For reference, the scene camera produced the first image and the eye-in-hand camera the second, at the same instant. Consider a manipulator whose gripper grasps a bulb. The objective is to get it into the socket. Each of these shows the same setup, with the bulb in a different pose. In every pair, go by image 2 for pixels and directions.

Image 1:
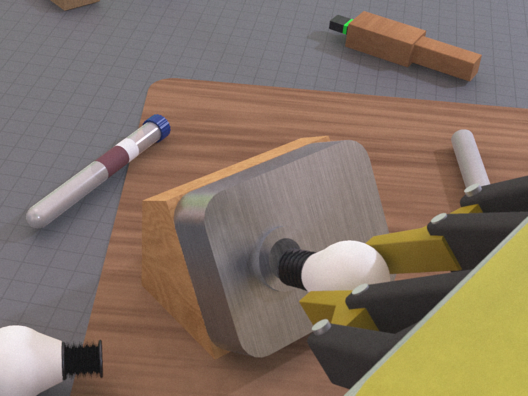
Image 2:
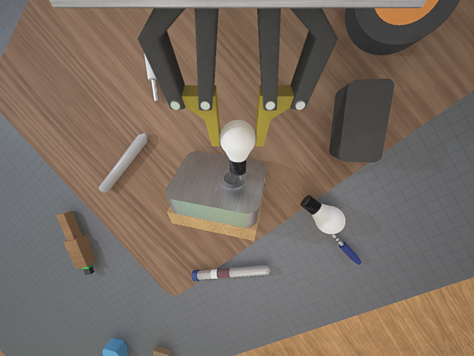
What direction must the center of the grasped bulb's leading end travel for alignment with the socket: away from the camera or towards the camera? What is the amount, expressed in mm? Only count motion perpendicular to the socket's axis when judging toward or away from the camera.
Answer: away, 0.5 mm

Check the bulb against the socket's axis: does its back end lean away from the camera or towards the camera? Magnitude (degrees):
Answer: away, 7 degrees

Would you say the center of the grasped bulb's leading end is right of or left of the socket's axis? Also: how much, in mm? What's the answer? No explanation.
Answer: right, 4.0 mm
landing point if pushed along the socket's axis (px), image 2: [237, 178]

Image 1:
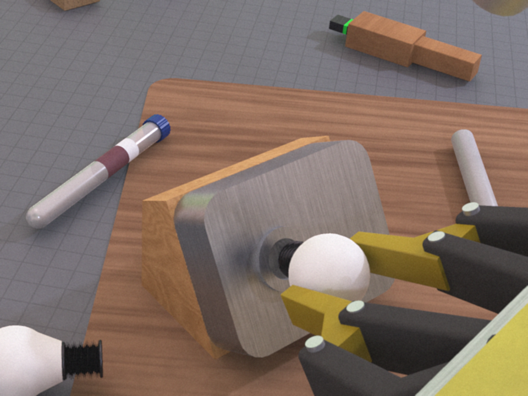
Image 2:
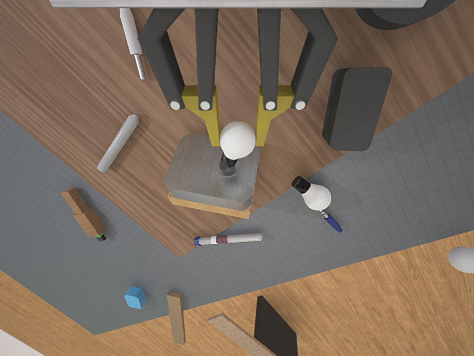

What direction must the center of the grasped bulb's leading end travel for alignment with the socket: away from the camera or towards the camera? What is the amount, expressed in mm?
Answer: away, 1.2 mm

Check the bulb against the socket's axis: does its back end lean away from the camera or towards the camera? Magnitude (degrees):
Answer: towards, 4 degrees

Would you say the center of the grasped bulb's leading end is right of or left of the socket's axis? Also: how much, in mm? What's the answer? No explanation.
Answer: right, 1.2 mm
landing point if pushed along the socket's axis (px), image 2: [228, 166]

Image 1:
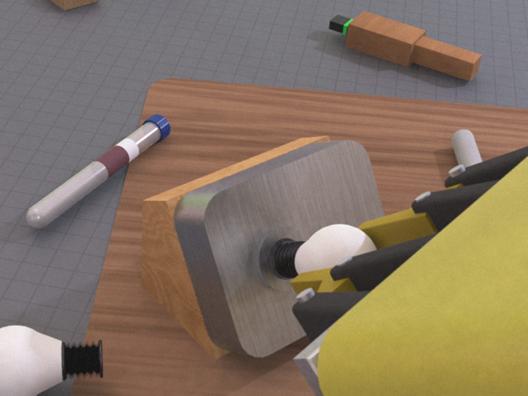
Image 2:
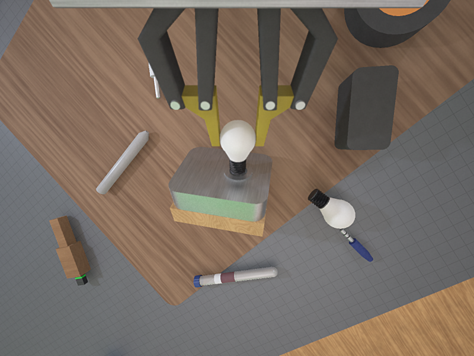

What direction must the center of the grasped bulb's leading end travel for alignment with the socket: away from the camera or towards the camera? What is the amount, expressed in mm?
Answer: towards, 0.3 mm

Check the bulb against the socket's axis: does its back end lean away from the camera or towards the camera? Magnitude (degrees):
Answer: 0 degrees

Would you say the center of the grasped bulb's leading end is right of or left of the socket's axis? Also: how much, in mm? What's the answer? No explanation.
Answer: left, 0.3 mm
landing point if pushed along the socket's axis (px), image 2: [237, 170]
